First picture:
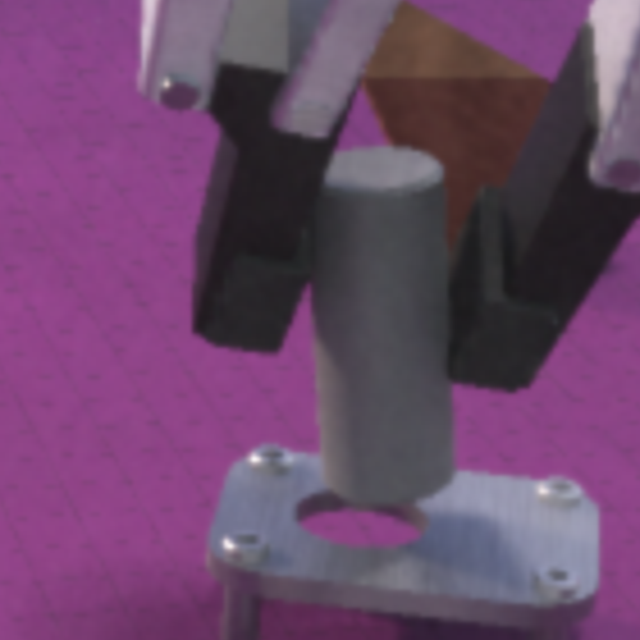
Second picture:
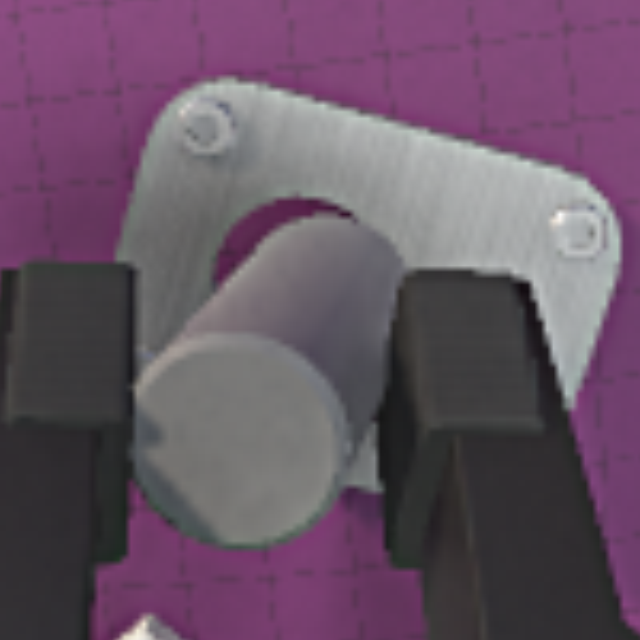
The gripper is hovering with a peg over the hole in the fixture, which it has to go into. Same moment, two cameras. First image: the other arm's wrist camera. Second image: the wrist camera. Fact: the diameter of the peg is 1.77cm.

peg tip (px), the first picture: [389, 479]
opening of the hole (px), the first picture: [361, 517]
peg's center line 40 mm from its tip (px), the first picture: [373, 191]
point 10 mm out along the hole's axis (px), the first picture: [368, 448]
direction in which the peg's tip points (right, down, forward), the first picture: [0.08, 0.89, 0.46]
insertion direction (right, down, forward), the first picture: [-0.06, 0.89, 0.44]
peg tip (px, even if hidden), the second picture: [329, 299]
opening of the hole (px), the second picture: [299, 282]
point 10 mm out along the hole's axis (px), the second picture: [295, 308]
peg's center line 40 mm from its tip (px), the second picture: [241, 434]
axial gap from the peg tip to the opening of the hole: 5.7 mm
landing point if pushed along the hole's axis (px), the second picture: [330, 285]
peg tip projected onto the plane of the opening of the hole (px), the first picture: [385, 517]

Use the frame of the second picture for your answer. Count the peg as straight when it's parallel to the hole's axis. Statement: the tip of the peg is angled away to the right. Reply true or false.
true

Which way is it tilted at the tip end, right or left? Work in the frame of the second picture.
right

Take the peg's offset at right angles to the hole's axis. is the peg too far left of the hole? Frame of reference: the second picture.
no
